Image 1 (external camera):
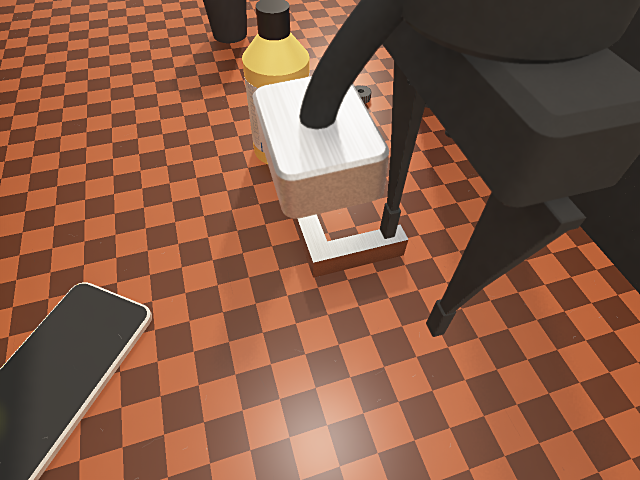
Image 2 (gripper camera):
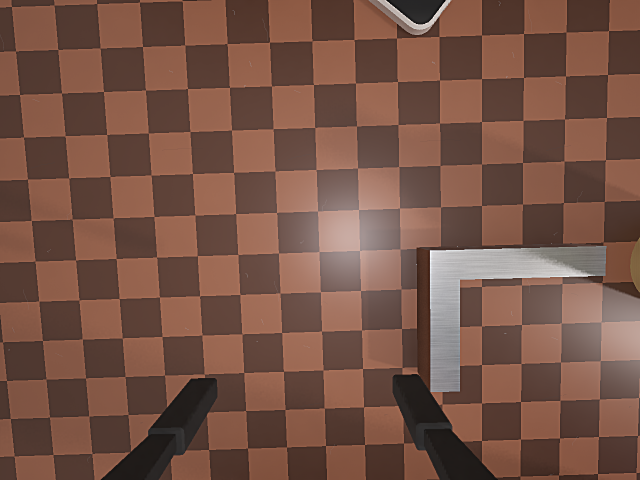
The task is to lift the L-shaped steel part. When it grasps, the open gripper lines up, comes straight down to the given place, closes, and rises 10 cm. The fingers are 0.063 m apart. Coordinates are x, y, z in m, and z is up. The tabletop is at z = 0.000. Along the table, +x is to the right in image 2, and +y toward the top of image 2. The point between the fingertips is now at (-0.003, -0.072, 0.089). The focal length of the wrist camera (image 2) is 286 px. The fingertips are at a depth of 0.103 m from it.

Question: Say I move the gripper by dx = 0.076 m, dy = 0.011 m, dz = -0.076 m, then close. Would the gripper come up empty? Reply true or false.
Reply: false

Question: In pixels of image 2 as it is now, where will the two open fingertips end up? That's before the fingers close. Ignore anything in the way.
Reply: (382, 301) and (483, 299)

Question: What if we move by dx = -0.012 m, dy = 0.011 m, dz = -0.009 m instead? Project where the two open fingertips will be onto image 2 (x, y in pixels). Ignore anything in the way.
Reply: (195, 347) and (356, 344)

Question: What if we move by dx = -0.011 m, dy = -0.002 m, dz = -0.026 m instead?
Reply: (213, 358) and (352, 355)
